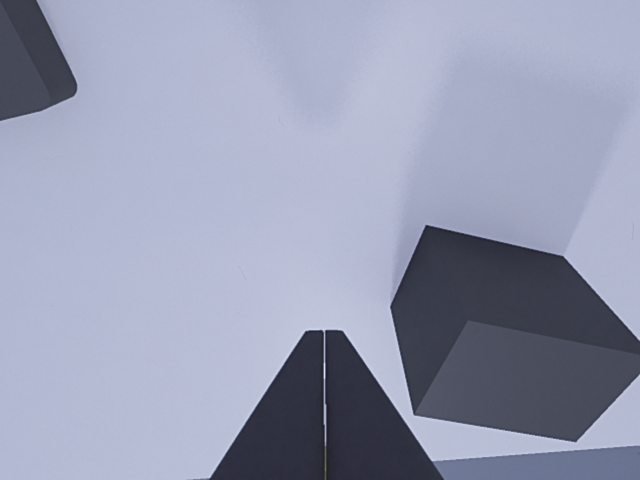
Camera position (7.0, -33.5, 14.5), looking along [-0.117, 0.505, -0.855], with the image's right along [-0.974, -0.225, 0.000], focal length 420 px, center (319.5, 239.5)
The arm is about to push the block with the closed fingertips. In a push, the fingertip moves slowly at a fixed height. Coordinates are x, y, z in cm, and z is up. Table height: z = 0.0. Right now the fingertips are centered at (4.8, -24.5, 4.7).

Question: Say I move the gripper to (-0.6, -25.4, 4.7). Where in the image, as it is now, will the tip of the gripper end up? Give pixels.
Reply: (494, 340)

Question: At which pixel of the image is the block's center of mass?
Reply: (496, 327)

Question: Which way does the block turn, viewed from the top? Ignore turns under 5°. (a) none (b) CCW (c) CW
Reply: c
